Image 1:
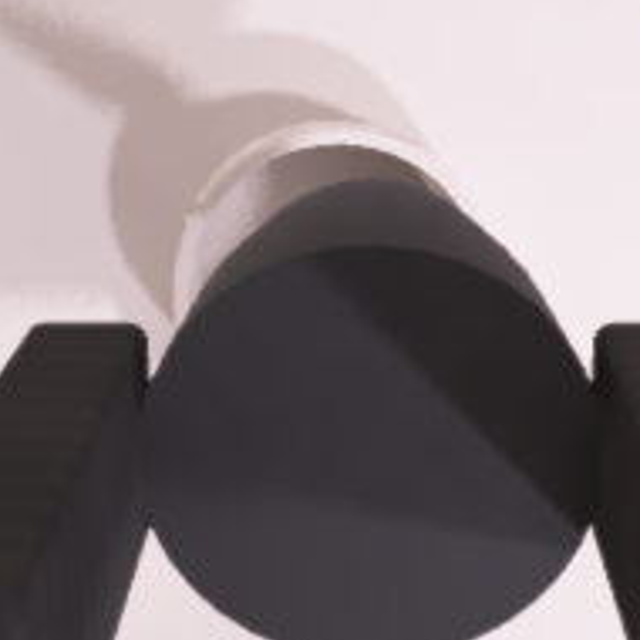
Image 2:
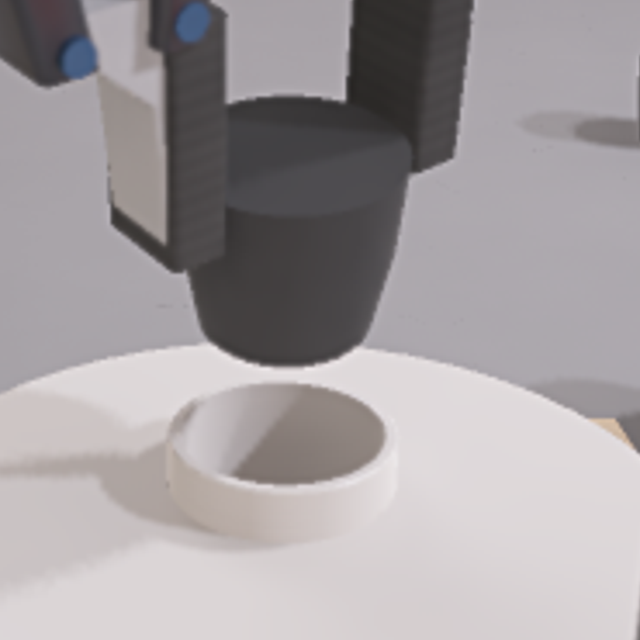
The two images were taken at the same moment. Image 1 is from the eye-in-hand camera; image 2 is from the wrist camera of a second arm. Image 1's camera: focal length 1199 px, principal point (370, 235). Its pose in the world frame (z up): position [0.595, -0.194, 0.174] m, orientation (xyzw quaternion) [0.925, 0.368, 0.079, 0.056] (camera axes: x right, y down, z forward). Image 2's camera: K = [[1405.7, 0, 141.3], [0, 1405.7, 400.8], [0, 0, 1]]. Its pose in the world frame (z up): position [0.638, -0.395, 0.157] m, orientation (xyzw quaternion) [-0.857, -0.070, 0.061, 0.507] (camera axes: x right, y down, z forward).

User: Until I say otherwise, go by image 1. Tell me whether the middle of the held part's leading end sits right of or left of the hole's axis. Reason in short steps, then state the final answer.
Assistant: Leading end at (370, 315), hole at (338, 292)
Gap along the axis ≈ 18.7 mm
Pushed straight in, it lands at (352, 275)
Its miss has a component of 13.9 px right
Scale that way ≈ 9.29 px/mm
Offset = 13.9 / 9.29 = 1.5 mm
Answer: Right
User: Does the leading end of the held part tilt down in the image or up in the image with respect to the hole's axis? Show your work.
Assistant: Leading end at (370, 315)
20 mm back along its center line: (370, 415)
If it were straight, that would be at (398, 375)
The difference has a component of 41.4 px down in the image
At about 12.72 px/mm, that's 41.4 / 12.72 = 3.3 mm
Its back end leans asin(3.3 / 20) = 9° that way, so its leading end points up in the image
Answer: Up
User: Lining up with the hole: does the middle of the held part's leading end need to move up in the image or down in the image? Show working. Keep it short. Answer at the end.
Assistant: Leading end at (370, 315), hole at (338, 292)
Gap along the axis ≈ 18.7 mm
Pushed straight in, it lands at (352, 275)
Its miss has a component of 16.6 px up in the image
Scale that way ≈ 9.14 px/mm
Offset = 16.6 / 9.14 = 1.8 mm
Answer: Down
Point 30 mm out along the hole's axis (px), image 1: (367, 367)
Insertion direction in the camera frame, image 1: [-0.11, -0.16, 0.98]
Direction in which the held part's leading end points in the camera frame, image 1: [0.00, -0.32, 0.95]
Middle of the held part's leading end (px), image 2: (284, 314)
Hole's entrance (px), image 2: (282, 430)
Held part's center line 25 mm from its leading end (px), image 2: (290, 168)
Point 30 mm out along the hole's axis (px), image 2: (285, 250)
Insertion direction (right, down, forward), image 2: [0.03, 0.88, 0.48]
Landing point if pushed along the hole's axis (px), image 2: (282, 423)
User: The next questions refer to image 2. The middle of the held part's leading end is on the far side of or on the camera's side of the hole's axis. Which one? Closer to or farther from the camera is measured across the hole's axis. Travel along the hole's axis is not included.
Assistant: Far side
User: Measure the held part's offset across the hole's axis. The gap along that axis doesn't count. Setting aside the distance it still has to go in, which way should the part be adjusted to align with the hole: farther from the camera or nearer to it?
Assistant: Nearer
